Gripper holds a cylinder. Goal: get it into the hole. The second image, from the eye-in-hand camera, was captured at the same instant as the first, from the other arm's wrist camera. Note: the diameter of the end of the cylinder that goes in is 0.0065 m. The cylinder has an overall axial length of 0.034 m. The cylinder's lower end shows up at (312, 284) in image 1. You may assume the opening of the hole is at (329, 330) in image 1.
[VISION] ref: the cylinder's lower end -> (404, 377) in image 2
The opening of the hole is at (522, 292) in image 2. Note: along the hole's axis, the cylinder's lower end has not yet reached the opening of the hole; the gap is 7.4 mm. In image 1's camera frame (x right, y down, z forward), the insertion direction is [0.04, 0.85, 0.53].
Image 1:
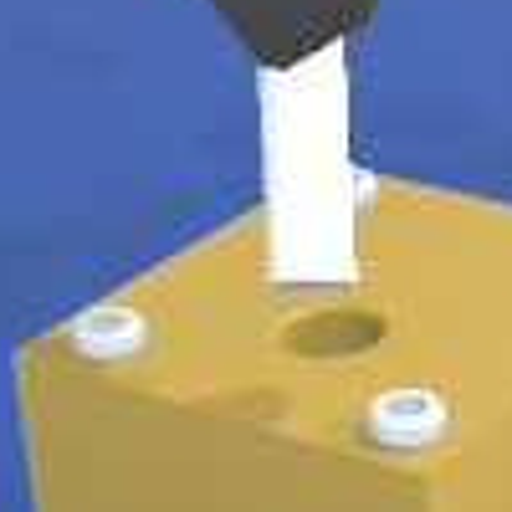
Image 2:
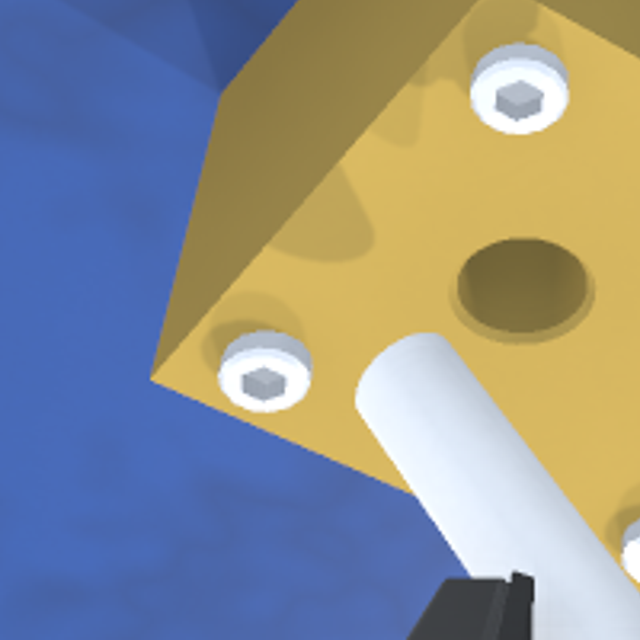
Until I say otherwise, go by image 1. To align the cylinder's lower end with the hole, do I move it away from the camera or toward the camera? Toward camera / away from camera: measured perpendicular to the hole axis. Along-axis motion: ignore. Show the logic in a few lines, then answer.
Image 1: tip at (312, 284), hole at (329, 330)
Image 2: tip at (404, 377), hole at (522, 292)
Let g be the gap along the axis, d the offset away from image 1's camera, and s the offset to the right in image 1
s ≈ -1.0 mm
In image 1 it looks 3.5 mm out along the axis: 0.9 g + 0.45 d = 3.5
In image 2 it looks -6.9 mm across the axis (right is positive): 1.0 d + 0.08 s = -6.9
Solving: g = 7.3 mm, d = -6.8 mm
Answer: Away
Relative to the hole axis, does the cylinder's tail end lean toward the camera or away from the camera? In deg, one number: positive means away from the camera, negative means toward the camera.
32
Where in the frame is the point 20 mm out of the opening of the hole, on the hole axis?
(312, 92)
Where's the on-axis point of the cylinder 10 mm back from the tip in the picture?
(305, 152)
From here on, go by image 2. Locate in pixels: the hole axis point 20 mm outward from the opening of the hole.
(511, 563)
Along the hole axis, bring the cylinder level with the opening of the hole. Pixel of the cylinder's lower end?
(414, 286)
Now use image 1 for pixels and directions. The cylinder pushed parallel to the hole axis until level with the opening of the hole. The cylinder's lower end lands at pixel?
(319, 370)
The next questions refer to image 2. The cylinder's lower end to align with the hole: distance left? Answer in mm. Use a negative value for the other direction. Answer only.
-6.9
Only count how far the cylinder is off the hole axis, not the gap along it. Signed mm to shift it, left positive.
-6.9 mm
